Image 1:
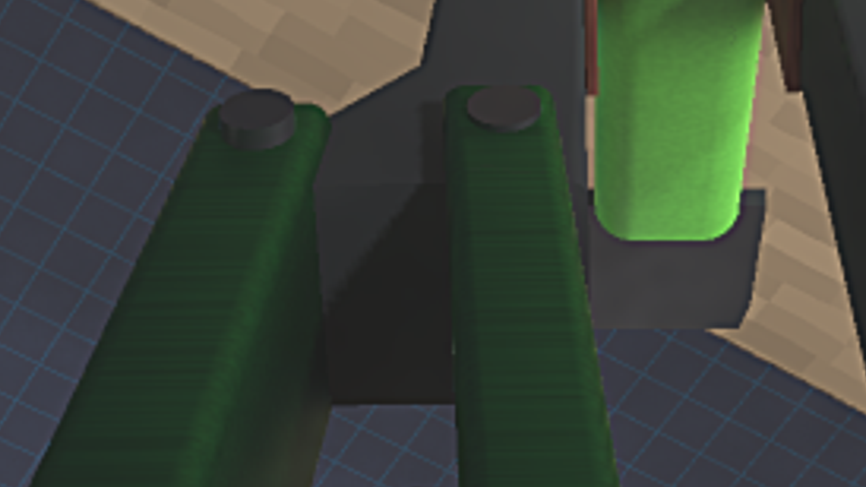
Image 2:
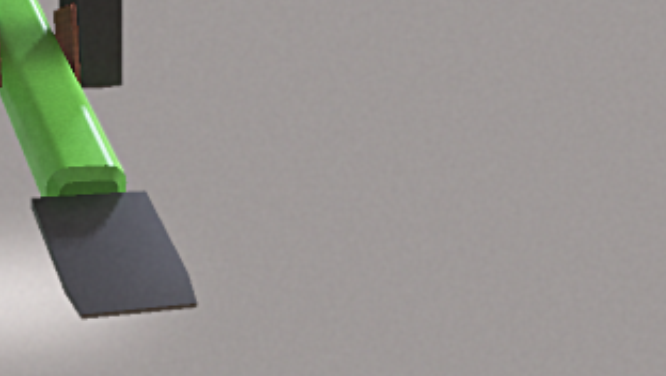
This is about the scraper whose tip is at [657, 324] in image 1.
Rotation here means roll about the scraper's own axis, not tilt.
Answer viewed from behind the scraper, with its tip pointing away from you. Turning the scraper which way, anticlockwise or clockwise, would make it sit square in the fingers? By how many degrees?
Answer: 1 degree anticlockwise
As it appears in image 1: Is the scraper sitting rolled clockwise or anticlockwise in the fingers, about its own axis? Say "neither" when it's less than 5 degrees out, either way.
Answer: neither
